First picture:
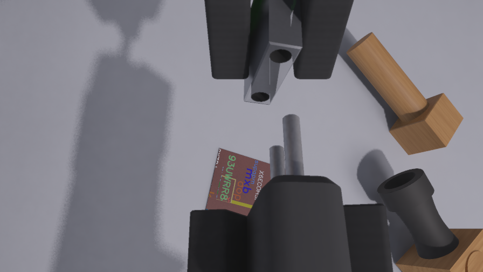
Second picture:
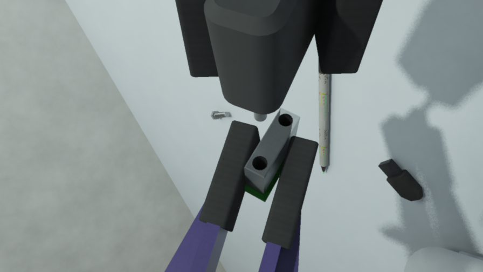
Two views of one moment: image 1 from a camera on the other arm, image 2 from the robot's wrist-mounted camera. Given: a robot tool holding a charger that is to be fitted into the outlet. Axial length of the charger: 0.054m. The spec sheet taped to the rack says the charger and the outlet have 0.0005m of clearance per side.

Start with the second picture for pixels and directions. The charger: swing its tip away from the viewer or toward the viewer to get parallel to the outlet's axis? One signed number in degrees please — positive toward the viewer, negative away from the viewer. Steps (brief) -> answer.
Tip at [271, 94]
30 mm back along its center line: [271, 34]
If it were straight, that would be at [275, 34]
The difference has a component of 0.0 px toward the viewer
At about 2.93 px/mm, that's 0.0 / 2.93 = 0.0 mm
Its tail end leans asin(0.0 / 30) = 0° that way
Answer: 0
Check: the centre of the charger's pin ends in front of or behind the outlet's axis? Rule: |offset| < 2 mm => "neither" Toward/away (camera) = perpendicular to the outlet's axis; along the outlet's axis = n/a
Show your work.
The second picture: tip at [271, 94], outlet at [273, 140]
The first picture: tip at [283, 133], outlet at [269, 78]
Let g be the gap along the axis, d the offset away from the second picture's camera, and s the offset to the right in the second picture
s ≈ -1.8 mm
In the second picture it looks 15.9 mm out along the axis: 0.42 g + 0.91 d + 0.01 s = 15.9
In the first picture it looks 15.1 mm out along the axis: 0.83 g + 0.56 d + 0.08 s = 15.1
Solving: g = 9.5 mm, d = 13.1 mm
Answer: Behind
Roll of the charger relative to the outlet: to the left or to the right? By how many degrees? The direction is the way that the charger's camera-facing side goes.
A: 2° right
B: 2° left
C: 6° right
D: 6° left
C
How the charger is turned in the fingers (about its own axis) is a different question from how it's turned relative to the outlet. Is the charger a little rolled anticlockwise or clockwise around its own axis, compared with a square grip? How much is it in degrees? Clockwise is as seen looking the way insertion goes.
Clockwise, 25°
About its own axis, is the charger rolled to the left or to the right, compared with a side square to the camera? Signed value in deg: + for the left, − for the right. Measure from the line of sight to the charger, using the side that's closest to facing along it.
22
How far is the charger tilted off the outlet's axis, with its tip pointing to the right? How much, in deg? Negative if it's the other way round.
2
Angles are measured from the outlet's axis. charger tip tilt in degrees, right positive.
2
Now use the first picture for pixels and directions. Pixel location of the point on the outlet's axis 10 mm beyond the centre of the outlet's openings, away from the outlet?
[269, 112]
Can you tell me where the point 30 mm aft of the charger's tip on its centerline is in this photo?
[289, 244]
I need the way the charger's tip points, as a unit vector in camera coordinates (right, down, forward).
[0.00, -0.90, 0.43]
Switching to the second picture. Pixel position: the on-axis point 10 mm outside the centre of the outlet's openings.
[274, 128]
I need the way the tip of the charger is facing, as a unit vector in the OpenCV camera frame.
[0.07, 0.43, 0.90]
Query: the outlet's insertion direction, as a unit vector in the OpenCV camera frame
[0.04, 0.43, 0.90]
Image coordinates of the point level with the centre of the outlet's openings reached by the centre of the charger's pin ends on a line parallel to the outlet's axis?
[270, 108]
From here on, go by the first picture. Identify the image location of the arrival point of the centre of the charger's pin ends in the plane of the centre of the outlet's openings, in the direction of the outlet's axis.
[282, 103]
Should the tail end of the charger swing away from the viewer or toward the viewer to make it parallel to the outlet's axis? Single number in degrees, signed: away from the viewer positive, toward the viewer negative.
0
